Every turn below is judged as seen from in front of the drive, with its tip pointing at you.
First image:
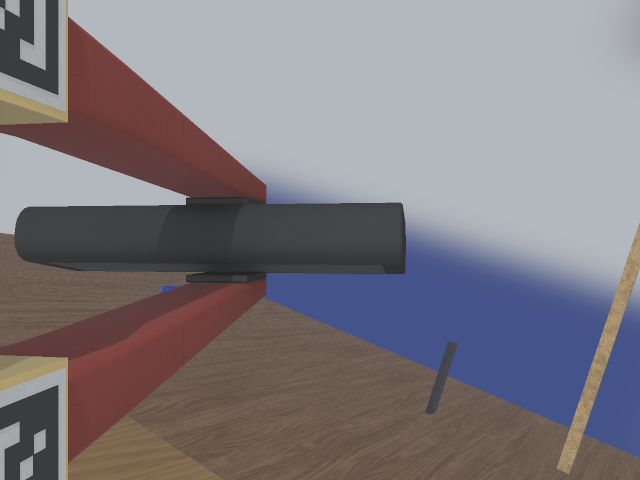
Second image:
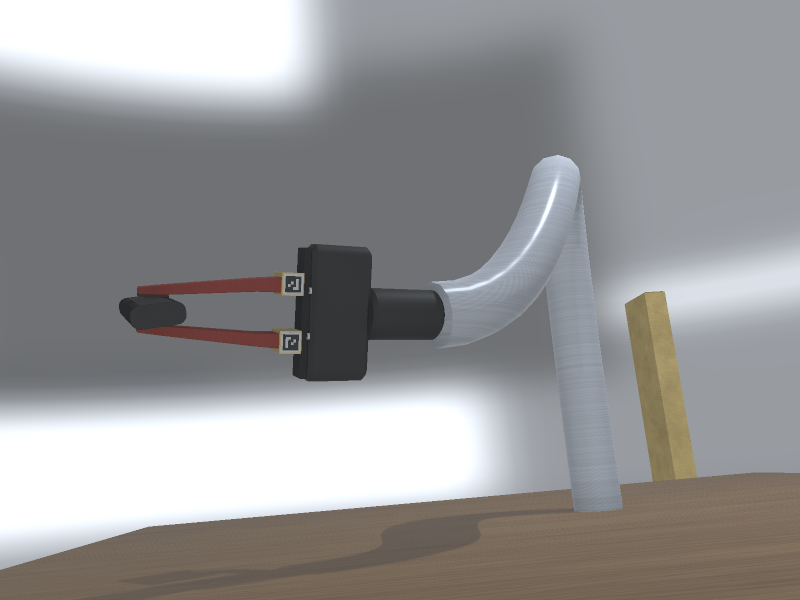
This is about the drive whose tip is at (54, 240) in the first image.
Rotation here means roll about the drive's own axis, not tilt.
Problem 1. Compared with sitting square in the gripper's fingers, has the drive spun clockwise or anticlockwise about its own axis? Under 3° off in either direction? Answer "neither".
Anticlockwise

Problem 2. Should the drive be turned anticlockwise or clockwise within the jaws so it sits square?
Clockwise

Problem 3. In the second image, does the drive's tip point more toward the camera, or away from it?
Toward

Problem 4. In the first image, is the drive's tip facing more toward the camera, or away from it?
Away
